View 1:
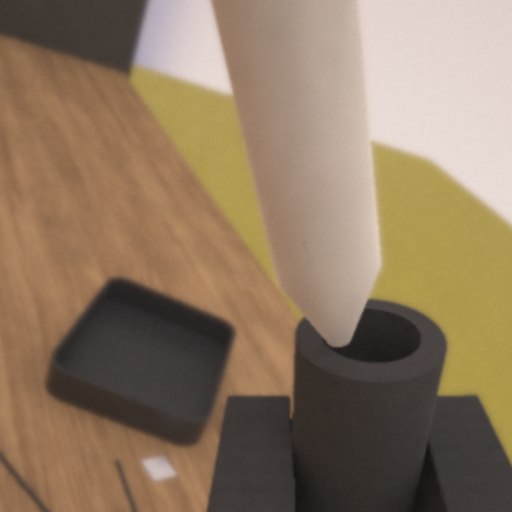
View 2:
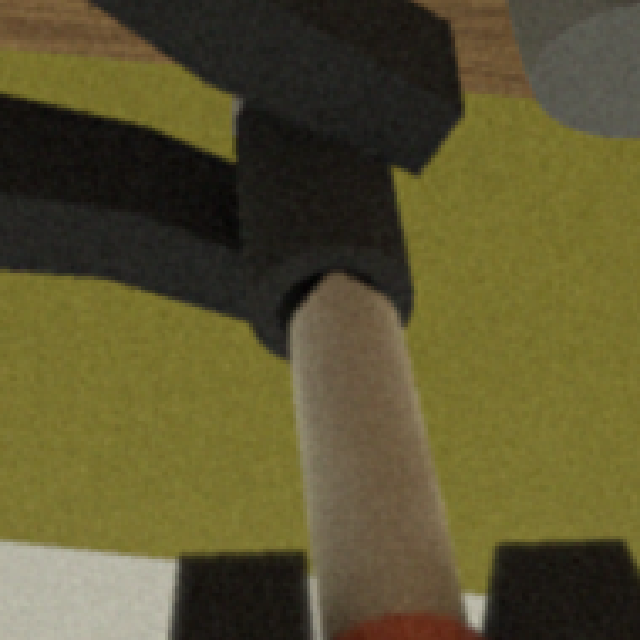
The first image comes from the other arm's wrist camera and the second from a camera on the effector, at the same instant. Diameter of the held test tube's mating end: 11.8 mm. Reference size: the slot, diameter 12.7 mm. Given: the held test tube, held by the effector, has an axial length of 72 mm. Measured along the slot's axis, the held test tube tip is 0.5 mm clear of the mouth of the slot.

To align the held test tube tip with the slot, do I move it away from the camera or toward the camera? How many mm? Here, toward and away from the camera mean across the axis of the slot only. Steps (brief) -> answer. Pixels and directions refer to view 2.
View 2: tip at (336, 284), slot at (331, 311)
View 1: tip at (339, 339), slot at (370, 334)
Let g be the gap along the axis, d the offset away from view 2's camera, and s the offset to the right in view 2
s ≈ 0.9 mm
In view 2 it looks -2.9 mm out along the axis: 0.71 g + 0.71 d = -2.9
In view 1 it looks -3.7 mm across the axis (right is positive): 0.68 d - 0.73 s = -3.7
Solving: g = 0.4 mm, d = -4.5 mm
So: Away, 4.5 mm
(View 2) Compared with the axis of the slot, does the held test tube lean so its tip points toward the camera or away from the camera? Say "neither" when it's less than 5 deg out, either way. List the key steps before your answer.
If it were straight, the held test tube would be seen about 44° from end-on
It's seen about 30° from end-on
Its rear end leans 44 - 30 = 14° toward the camera, so its tip points away from the camera
So: Away
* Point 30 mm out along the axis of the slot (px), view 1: (402, 67)
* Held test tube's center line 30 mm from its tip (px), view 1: (298, 85)
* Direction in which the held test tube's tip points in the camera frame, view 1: [0.20, 0.67, 0.71]
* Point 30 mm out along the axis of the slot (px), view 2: (359, 521)
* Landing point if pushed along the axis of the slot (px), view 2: (335, 281)
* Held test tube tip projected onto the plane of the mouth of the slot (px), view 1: (338, 342)
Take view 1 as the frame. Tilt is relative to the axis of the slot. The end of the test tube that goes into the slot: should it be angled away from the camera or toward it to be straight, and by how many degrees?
Toward the camera, 9°
